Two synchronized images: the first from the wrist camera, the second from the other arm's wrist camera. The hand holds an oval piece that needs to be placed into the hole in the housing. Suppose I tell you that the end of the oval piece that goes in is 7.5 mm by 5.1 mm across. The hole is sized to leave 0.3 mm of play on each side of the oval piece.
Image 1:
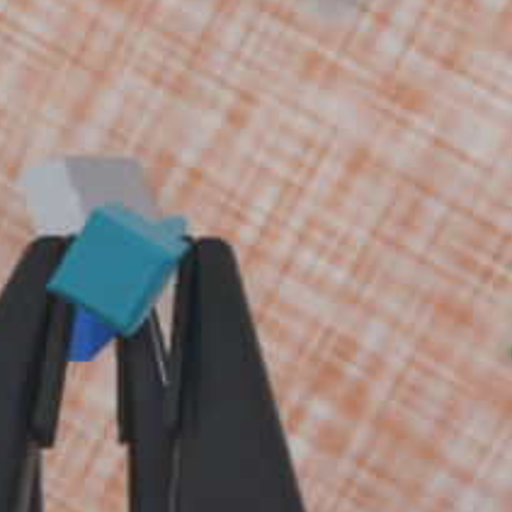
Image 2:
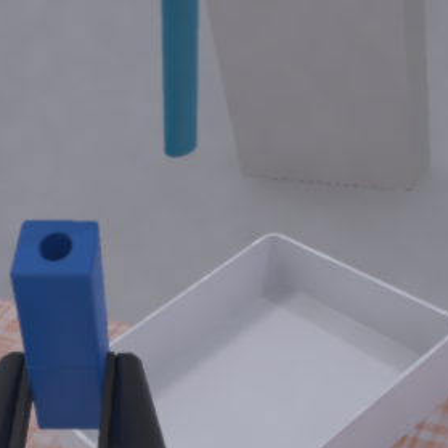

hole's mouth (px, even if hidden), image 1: (51, 315)
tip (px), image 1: (170, 236)
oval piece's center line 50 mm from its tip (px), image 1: (126, 263)
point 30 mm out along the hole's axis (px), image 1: (10, 341)
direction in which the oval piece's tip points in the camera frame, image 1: [-0.04, -0.12, 0.99]
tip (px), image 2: (180, 146)
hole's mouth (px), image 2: (55, 246)
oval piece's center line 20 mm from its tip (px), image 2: (180, 31)
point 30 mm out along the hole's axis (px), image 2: (33, 76)
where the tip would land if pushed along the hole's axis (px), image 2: (181, 199)
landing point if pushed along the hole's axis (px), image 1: (177, 231)
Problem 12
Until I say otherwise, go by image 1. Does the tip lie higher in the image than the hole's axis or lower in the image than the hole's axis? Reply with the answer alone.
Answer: higher
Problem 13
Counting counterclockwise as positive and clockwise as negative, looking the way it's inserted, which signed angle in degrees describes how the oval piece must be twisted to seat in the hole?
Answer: 31°
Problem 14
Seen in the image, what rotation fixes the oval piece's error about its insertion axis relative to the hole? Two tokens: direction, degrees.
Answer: anticlockwise 31
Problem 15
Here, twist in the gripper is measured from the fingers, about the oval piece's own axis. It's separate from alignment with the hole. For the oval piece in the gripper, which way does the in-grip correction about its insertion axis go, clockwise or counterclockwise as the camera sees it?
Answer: counterclockwise
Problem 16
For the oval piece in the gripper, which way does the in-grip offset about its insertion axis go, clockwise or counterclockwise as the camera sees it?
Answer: clockwise
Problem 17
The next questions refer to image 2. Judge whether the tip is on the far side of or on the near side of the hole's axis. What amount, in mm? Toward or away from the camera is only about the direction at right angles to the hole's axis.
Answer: far side, 12.2 mm
